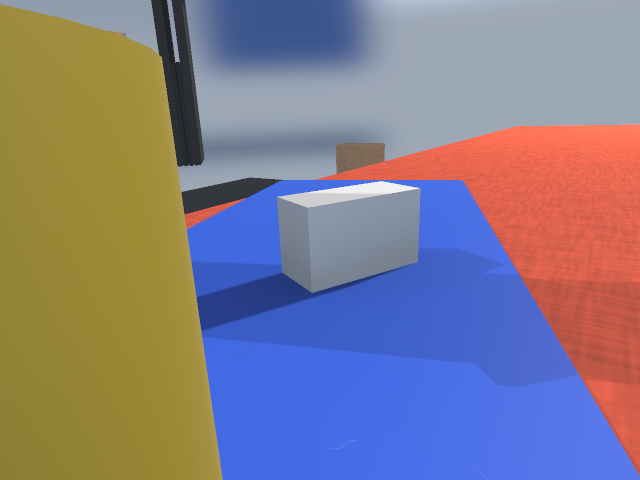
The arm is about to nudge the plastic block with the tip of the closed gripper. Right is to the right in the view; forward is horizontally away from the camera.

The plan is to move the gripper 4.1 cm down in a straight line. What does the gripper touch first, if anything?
Nothing
